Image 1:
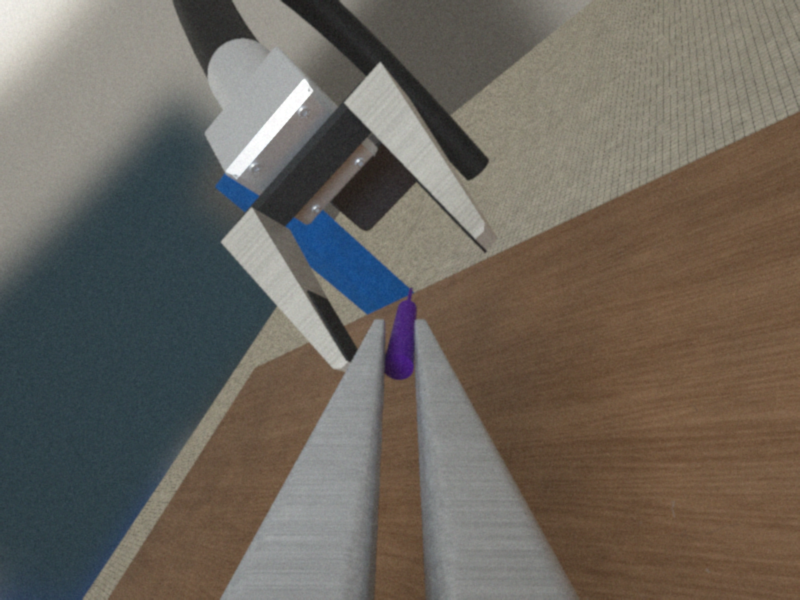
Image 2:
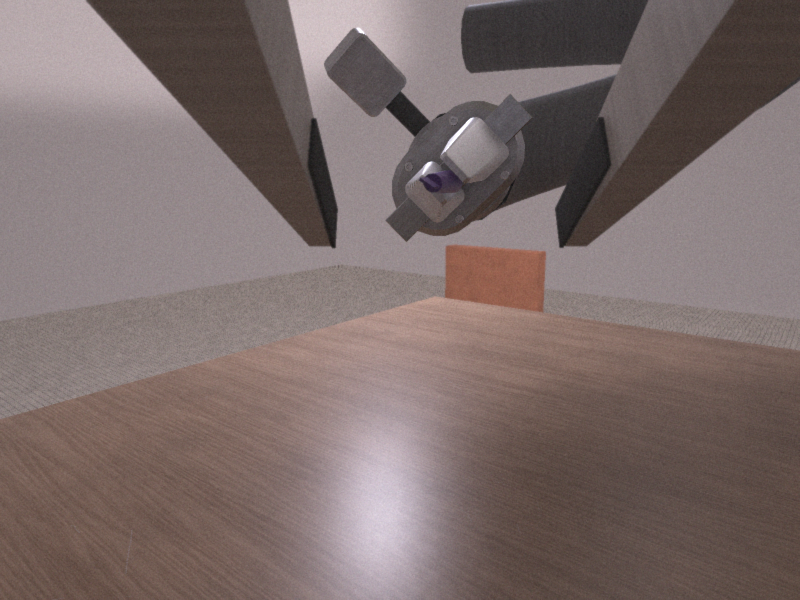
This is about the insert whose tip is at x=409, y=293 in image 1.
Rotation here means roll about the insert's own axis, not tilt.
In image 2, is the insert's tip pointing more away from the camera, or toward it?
toward
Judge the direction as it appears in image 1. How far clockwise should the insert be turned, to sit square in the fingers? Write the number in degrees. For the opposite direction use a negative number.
-11
